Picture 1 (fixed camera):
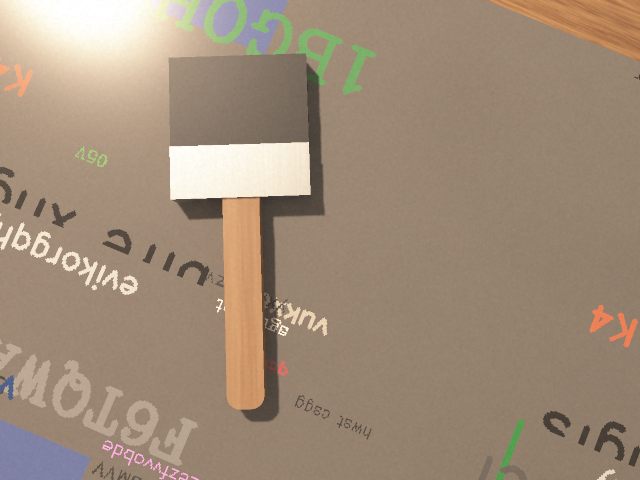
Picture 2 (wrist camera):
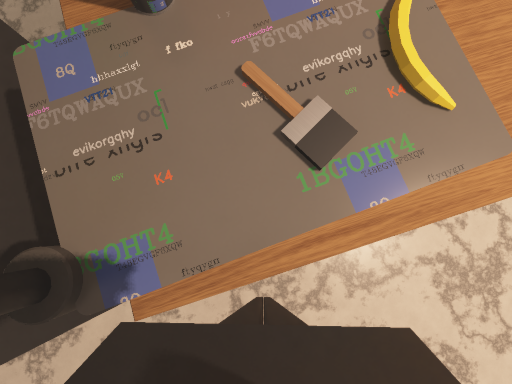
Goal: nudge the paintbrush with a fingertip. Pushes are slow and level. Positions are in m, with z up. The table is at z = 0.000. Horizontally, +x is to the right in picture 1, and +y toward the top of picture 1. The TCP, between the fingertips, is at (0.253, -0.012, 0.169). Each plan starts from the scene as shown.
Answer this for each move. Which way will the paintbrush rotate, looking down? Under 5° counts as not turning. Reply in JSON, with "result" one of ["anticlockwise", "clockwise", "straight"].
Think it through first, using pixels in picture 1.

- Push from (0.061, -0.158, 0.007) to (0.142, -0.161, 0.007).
Center of mass: (242, 184)
Path: (192, 273) to (357, 280)
Looking along the push, its line passes 0.045 m right of the center of mass.
Pushing on the right turns it counterclockwise.
Answer: {"result": "anticlockwise"}

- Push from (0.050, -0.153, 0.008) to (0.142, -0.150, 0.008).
Center of mass: (242, 184)
Path: (170, 263) to (357, 257)
Looking along the push, its line passes 0.039 m right of the center of mass.
Pushing on the right turns it counterclockwise.
Answer: {"result": "anticlockwise"}
